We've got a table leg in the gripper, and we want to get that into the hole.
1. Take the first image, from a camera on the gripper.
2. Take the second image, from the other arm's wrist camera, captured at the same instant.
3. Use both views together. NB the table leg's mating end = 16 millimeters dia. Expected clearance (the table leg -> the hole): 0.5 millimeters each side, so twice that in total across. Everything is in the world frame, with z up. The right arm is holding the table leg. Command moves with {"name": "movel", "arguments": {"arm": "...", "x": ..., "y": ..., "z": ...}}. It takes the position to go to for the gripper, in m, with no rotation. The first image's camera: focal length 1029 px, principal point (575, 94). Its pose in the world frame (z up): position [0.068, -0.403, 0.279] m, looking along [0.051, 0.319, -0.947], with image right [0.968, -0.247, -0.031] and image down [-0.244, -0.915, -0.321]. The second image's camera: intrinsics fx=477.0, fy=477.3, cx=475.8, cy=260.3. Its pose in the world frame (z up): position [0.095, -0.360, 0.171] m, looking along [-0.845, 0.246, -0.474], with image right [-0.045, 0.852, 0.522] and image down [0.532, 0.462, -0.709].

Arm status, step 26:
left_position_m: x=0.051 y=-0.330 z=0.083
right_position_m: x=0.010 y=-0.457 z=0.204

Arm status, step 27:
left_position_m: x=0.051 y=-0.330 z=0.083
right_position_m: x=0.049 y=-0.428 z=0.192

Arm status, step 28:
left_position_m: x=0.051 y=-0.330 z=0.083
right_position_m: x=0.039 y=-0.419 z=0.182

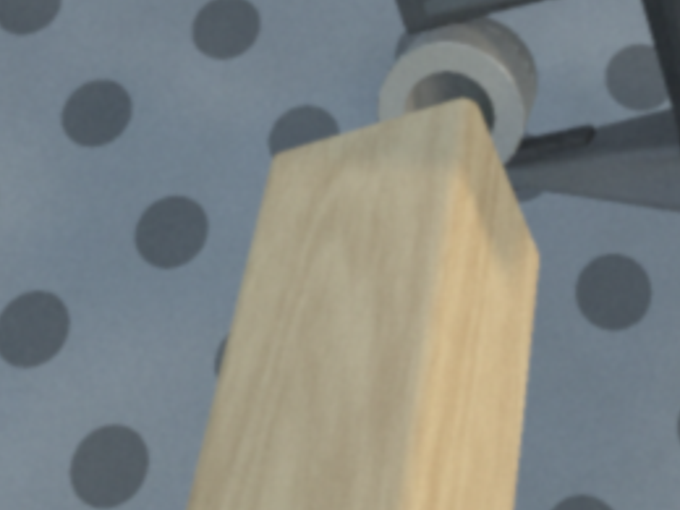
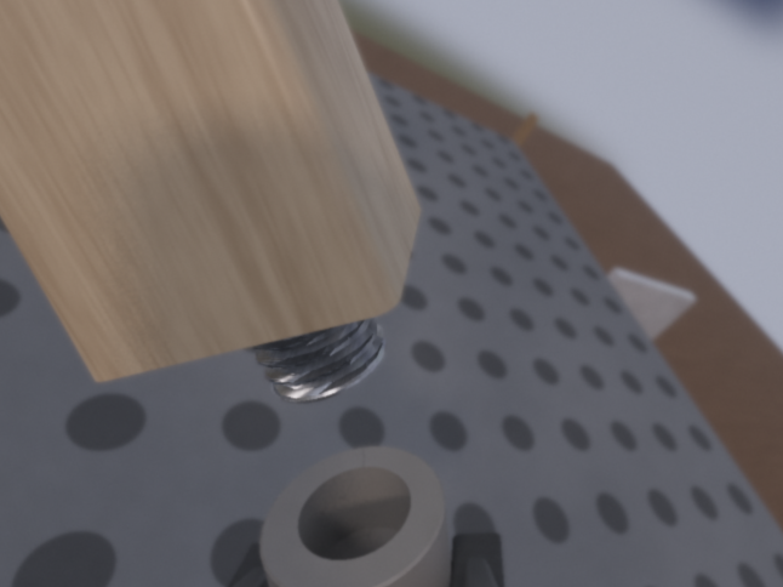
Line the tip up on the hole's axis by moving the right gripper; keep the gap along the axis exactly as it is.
{"name": "movel", "arguments": {"arm": "right", "x": 0.039, "y": -0.419, "z": 0.182}}
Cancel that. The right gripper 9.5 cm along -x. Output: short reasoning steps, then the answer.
Now at x=0.039 y=-0.419 z=0.182
Move by x=-0.095 y=0.000 z=0.000
x: 0.039 - 0.095 = -0.056
y: -0.419 + 0.000 = -0.419
z: 0.182 + 0.000 = 0.182
Answer: {"name": "movel", "arguments": {"arm": "right", "x": -0.056, "y": -0.419, "z": 0.182}}
